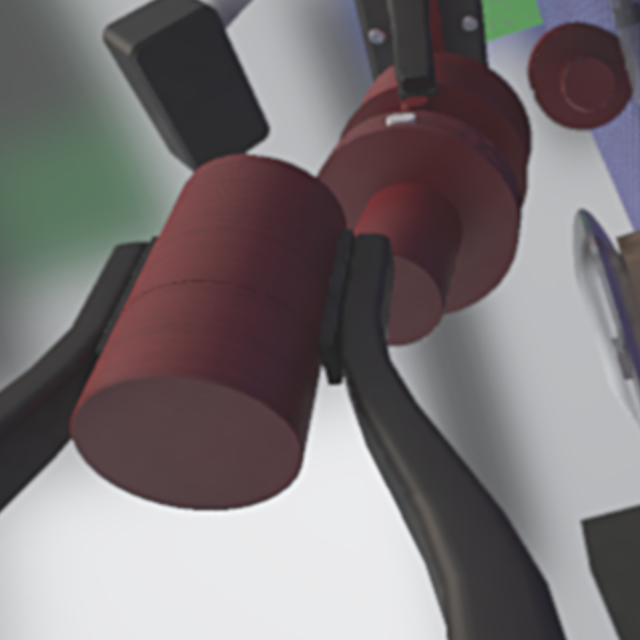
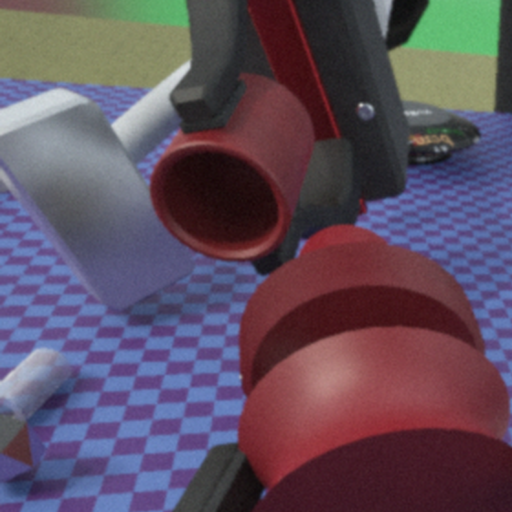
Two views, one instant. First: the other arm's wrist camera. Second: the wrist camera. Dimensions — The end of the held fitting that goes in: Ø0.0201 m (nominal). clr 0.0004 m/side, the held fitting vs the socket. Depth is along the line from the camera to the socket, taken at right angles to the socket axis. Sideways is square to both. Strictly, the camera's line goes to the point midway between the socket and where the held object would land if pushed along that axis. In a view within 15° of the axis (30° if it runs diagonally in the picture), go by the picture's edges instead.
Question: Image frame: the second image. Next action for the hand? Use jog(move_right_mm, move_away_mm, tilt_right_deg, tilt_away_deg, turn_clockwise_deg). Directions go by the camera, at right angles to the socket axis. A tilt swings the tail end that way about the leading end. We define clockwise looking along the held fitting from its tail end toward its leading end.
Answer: jog(-25.5, -1.7, -12, 1, 0)
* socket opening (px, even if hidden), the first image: (263, 222)
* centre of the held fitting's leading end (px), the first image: (386, 302)
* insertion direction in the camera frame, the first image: [0.01, 0.62, -0.78]
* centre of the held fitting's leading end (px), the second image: (347, 265)
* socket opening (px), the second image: (221, 206)
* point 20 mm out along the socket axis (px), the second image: (197, 257)
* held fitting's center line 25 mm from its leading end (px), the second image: (363, 338)
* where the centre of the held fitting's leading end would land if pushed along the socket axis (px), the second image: (348, 260)
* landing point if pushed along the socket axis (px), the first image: (384, 310)
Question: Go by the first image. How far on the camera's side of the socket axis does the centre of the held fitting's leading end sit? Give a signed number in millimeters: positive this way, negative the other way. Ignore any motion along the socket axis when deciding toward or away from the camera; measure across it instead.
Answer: -13.8
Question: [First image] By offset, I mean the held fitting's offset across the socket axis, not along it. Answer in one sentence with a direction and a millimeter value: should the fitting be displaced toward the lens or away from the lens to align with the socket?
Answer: It should be displaced 13.8 mm toward the lens.
